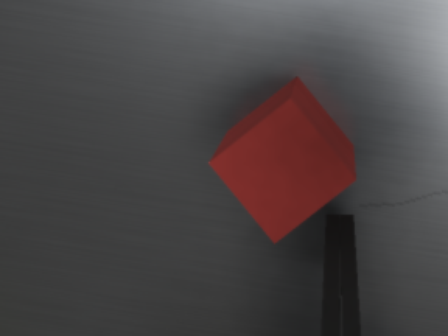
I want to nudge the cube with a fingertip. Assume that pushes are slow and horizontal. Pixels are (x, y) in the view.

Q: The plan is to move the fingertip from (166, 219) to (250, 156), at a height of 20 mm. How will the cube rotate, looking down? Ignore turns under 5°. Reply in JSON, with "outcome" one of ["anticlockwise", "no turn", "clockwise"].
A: {"outcome": "clockwise"}
